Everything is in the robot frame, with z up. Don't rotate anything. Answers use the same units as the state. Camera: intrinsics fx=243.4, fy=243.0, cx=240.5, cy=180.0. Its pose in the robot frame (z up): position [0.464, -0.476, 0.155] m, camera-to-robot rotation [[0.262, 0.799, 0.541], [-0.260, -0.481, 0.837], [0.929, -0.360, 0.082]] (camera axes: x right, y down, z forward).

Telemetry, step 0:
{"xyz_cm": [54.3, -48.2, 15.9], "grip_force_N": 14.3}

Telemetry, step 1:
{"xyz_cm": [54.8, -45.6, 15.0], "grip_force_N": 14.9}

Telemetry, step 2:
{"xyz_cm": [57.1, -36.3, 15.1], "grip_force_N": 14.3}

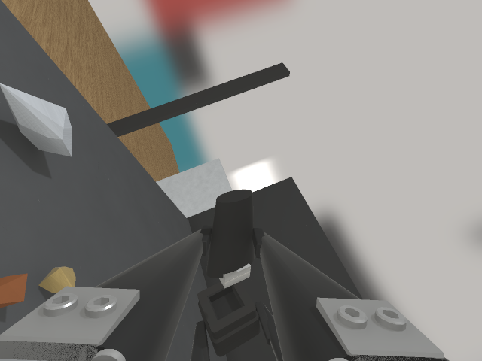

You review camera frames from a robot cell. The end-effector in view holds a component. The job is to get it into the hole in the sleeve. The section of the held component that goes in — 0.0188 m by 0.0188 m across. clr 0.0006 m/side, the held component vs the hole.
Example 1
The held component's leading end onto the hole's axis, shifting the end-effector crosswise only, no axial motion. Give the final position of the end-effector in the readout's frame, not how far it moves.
[57.0, -36.0, 14.4]
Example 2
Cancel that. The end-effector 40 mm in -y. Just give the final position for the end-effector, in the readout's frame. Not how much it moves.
[57.1, -40.3, 15.1]
